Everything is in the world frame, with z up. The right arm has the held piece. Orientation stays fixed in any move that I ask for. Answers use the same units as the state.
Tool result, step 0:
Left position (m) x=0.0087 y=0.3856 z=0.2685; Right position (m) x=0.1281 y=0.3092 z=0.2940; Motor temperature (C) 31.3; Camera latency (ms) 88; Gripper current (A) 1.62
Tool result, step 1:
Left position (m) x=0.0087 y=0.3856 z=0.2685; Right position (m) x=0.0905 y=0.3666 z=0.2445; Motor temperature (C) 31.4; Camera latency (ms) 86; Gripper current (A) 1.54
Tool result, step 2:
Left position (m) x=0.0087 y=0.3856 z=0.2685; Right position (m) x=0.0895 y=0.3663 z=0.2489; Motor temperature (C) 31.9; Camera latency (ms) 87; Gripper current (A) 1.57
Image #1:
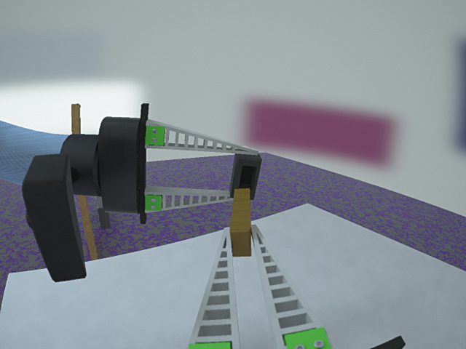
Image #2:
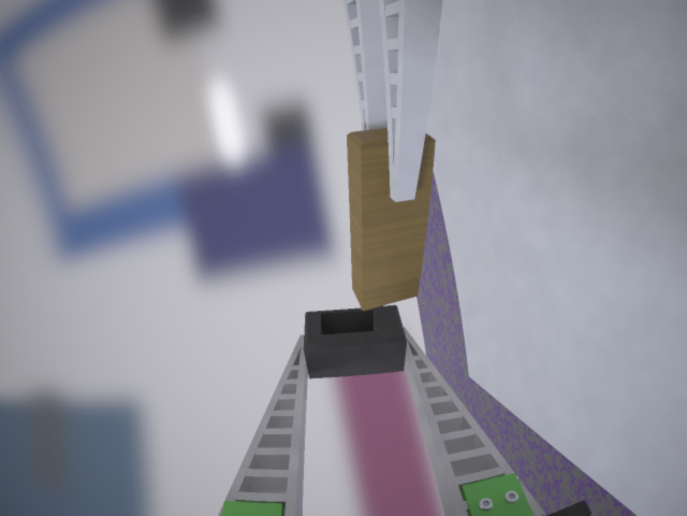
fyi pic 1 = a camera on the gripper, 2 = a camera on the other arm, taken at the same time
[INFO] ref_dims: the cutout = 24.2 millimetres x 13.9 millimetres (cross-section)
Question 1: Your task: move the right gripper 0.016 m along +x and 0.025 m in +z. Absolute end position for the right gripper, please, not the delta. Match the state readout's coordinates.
x=0.1055 y=0.3663 z=0.2739
